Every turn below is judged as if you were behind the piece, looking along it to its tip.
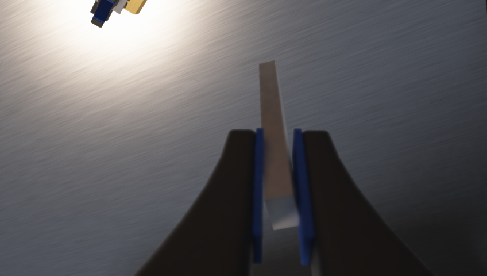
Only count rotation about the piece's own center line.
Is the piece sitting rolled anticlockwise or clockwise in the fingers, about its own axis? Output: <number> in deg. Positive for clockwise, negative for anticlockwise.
-14
